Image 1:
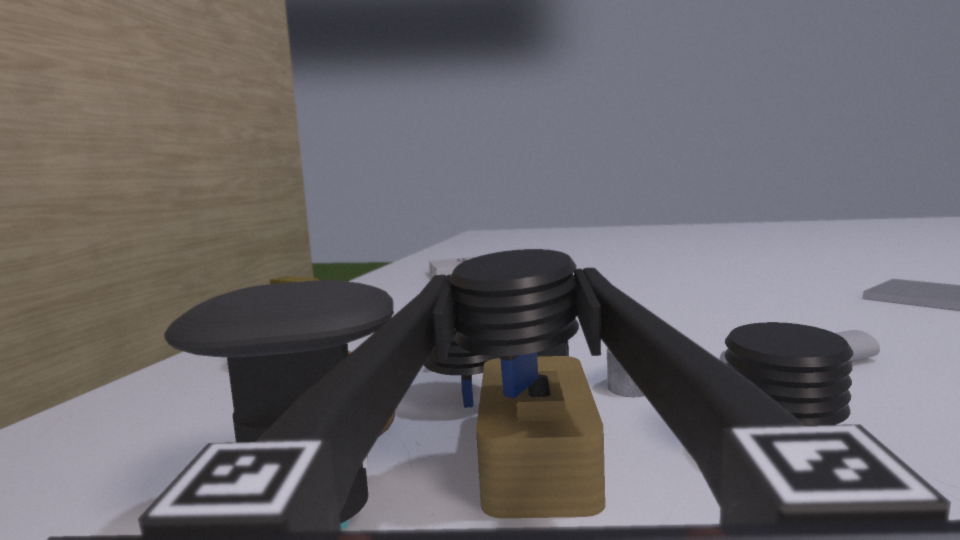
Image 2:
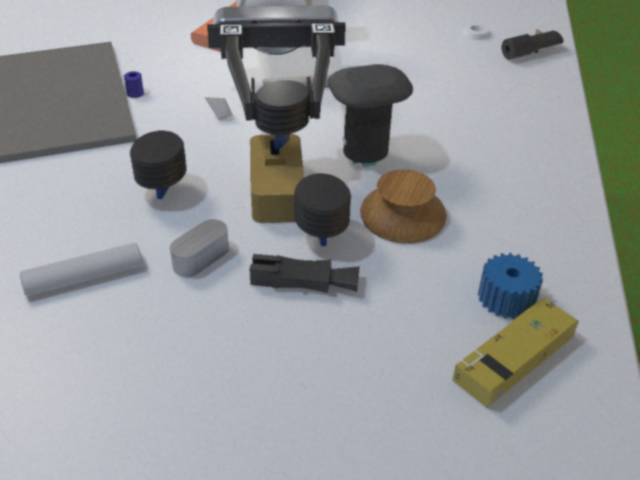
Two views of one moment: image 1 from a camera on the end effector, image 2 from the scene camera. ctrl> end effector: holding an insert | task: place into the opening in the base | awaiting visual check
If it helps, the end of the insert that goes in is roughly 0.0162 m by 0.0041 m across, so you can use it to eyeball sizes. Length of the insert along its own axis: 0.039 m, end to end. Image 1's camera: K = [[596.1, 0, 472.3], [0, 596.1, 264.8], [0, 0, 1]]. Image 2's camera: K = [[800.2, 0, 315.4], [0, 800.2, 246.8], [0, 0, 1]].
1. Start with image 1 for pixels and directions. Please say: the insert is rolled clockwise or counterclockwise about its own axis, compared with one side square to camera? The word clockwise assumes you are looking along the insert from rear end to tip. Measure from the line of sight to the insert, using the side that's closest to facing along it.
Clockwise

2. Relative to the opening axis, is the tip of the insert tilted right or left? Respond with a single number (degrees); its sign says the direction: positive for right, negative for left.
1
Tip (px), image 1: (521, 386)
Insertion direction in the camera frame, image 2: [-0.02, 0.74, 0.67]
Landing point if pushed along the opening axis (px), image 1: (521, 389)
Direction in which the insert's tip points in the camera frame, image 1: [0.08, 0.97, 0.23]

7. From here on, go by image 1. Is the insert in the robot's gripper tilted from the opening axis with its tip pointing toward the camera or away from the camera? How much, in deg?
Away, 4°

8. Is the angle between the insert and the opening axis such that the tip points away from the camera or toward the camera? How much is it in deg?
Away, 4°
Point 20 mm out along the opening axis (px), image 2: (274, 122)

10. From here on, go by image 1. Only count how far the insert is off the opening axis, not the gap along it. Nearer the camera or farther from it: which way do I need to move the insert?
Farther from it.

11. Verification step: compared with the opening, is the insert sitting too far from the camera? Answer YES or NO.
NO

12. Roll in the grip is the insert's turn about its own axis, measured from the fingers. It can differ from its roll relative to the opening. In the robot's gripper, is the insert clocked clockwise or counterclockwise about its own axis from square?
Clockwise
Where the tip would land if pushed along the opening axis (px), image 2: (282, 144)
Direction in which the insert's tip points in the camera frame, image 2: [-0.03, 0.79, 0.61]
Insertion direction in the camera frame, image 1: [0.06, 0.98, 0.16]
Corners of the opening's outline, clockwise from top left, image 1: (528, 375), (545, 375), (549, 396), (530, 396)
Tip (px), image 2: (282, 144)
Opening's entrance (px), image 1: (538, 385)
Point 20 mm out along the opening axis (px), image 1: (535, 322)

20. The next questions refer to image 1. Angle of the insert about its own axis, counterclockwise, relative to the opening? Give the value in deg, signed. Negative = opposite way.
-30

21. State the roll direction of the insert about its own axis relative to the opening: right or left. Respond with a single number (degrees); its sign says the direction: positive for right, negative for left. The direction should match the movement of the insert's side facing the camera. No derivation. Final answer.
-30
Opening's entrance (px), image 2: (274, 147)
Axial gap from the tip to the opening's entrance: 1 mm
